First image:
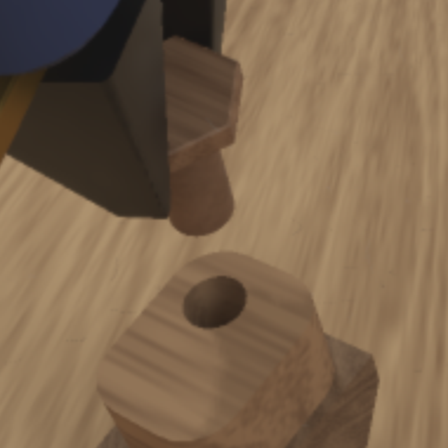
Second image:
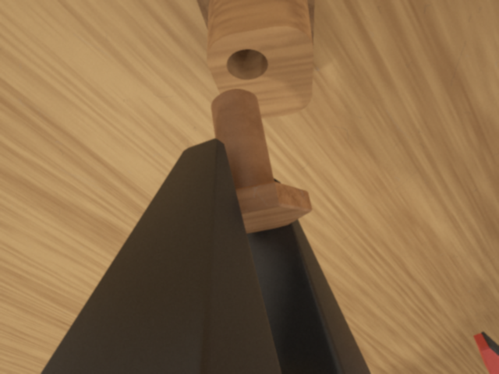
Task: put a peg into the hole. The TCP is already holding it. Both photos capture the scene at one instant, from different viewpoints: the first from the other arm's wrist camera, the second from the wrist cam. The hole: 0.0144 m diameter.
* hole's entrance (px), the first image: (214, 302)
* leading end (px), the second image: (233, 101)
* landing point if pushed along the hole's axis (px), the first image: (225, 271)
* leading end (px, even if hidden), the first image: (202, 211)
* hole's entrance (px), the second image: (247, 65)
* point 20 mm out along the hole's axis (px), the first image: (190, 243)
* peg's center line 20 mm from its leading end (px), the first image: (183, 152)
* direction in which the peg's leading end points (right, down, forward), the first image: [0.27, 0.48, 0.84]
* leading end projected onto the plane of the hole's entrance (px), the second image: (233, 49)
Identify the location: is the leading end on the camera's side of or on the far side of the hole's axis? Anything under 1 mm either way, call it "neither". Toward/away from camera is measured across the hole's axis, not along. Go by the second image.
camera's side
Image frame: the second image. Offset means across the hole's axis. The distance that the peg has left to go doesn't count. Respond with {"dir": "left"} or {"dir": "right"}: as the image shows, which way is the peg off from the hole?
{"dir": "left"}
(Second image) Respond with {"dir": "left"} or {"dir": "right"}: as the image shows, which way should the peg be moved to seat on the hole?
{"dir": "right"}
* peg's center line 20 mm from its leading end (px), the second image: (244, 162)
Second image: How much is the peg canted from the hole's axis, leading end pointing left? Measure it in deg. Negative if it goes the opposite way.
8.0
